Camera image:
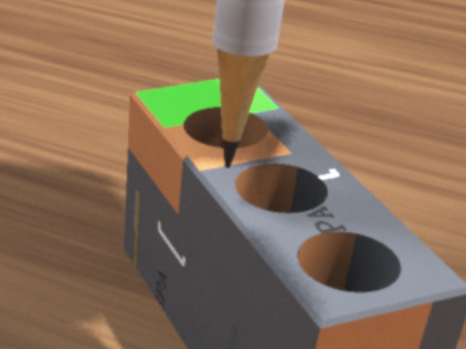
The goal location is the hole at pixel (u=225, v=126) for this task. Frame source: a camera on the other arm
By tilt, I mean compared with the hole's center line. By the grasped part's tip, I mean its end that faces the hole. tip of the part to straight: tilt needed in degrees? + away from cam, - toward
+2°

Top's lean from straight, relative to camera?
2° away from the camera.

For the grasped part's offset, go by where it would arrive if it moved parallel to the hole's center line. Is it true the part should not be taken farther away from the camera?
No

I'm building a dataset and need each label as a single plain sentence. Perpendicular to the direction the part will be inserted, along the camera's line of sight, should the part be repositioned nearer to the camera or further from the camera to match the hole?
It should be repositioned further from the camera.
